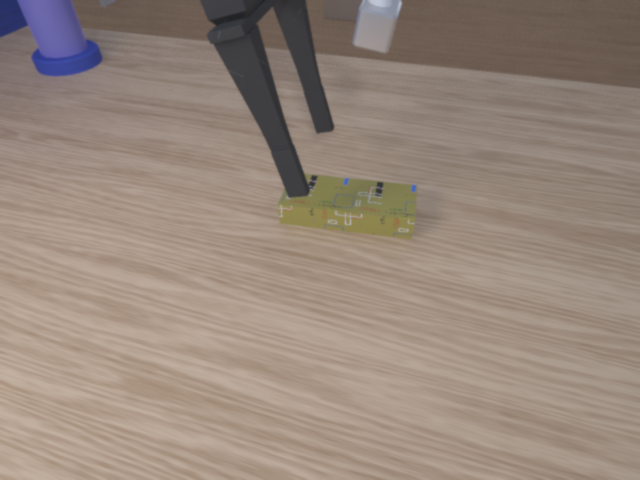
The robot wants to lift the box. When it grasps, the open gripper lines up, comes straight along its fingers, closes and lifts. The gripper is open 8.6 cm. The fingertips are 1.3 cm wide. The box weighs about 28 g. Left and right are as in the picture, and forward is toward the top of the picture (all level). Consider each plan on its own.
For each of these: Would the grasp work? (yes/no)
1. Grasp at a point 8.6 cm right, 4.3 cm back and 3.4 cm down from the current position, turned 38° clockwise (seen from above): no
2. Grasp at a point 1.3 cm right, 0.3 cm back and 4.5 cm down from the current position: yes
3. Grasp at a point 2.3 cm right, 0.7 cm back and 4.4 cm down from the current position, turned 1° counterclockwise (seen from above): yes
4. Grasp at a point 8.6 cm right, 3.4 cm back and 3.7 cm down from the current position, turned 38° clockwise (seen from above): no
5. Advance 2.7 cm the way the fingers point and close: no
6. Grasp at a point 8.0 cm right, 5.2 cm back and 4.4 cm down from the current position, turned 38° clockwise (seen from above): no
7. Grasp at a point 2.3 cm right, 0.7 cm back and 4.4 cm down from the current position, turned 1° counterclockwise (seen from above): yes
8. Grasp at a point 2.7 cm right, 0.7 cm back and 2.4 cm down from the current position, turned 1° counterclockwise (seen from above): no
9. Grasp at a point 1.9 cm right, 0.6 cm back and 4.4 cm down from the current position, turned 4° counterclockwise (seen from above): yes
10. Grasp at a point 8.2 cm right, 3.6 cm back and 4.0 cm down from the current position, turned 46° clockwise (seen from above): no
